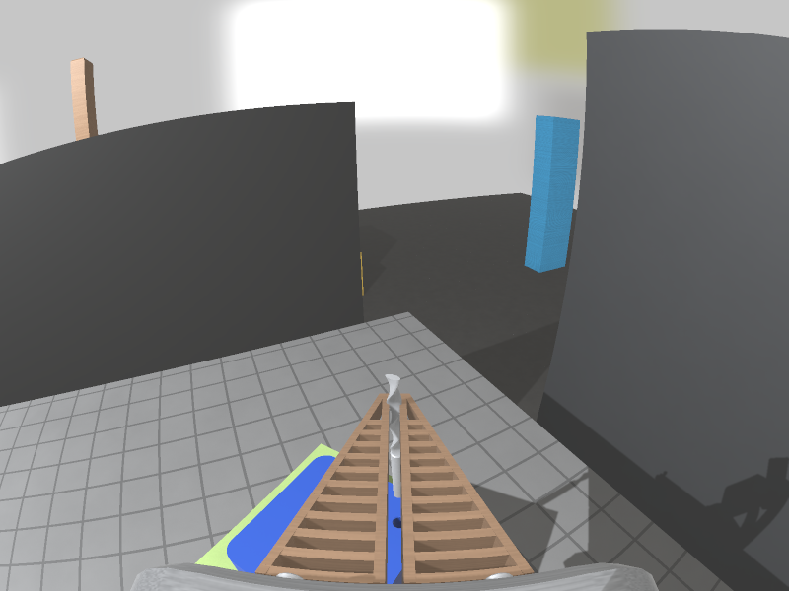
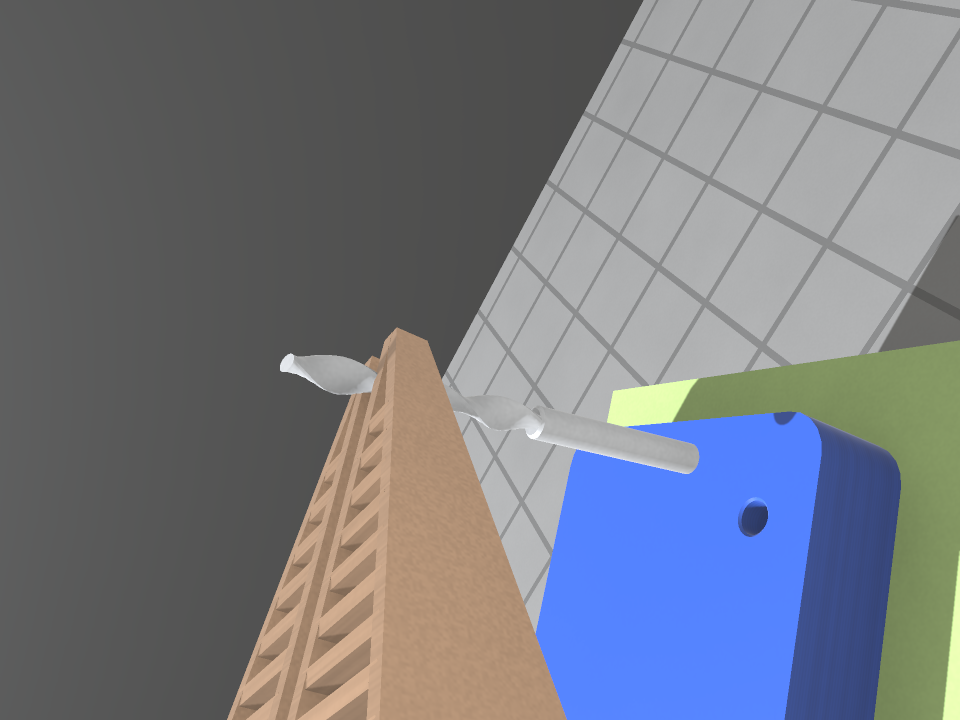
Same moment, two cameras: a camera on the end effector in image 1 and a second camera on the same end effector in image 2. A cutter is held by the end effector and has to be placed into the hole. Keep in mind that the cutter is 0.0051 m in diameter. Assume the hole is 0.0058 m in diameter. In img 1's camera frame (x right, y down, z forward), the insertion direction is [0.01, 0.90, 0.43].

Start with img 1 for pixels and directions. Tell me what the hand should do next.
Tilt the cutter's tail end 6° to the far side, pivoting on its leading end. Shift the cutter 7.6 mm to the near side. Then push it straight in.
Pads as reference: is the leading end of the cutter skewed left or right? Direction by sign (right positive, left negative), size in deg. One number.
2
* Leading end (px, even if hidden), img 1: (399, 493)
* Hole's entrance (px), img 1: (399, 522)
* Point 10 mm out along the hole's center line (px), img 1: (399, 510)
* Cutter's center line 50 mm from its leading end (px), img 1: (395, 419)
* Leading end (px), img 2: (690, 459)
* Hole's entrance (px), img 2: (752, 516)
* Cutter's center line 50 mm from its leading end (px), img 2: (422, 395)
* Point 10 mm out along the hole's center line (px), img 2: (707, 501)
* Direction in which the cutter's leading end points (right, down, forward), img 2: [0.85, 0.23, 0.48]
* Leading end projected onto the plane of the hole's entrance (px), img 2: (742, 478)
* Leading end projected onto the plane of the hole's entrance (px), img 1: (399, 508)
